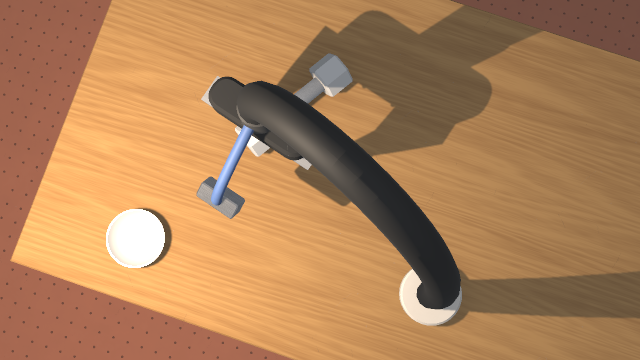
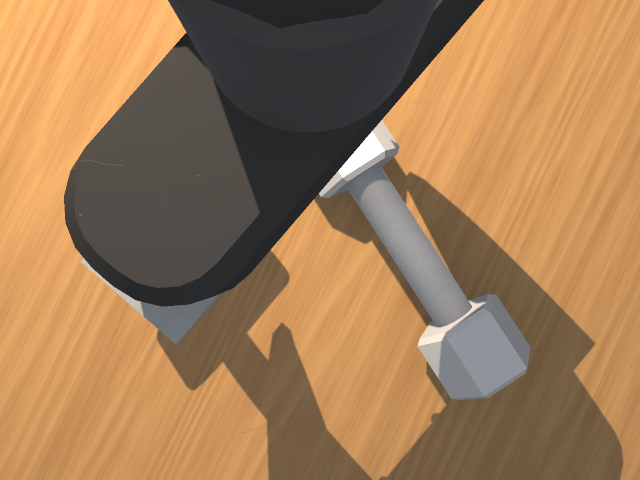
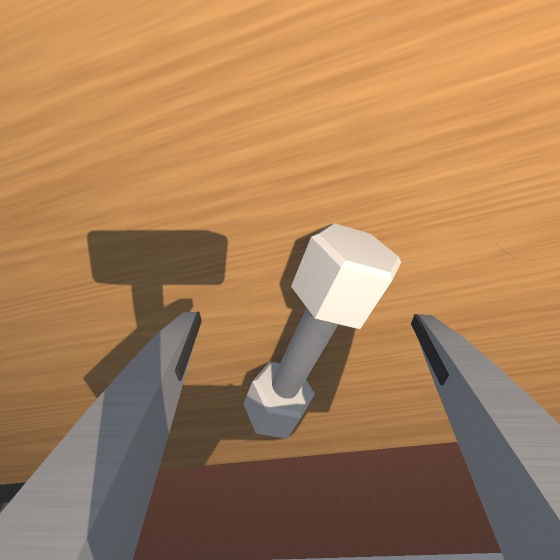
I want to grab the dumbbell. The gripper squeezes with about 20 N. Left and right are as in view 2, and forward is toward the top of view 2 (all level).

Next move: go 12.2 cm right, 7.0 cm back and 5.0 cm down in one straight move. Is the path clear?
No
